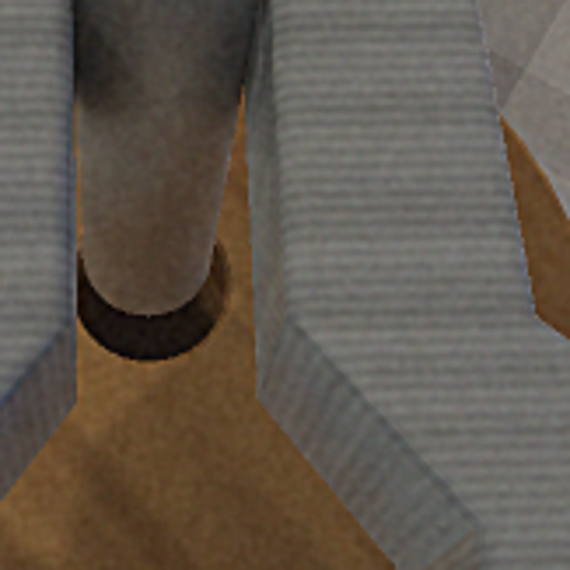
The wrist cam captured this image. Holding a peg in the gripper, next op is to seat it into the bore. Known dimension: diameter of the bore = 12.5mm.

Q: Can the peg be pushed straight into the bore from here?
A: Yes. It's lined up and straight, so slide it straight in.

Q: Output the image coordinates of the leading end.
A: (147, 251)

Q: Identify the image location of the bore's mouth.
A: (148, 282)

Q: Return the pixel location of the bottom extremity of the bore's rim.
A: (148, 360)

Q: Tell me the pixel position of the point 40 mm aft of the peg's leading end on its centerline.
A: (160, 67)

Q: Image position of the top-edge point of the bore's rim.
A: (148, 207)

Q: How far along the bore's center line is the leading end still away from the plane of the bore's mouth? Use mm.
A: Hard to tell from nearly end-on: about 0 to 17 mm. A side view would help.

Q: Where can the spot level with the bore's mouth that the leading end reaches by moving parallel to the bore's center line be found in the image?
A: (144, 278)
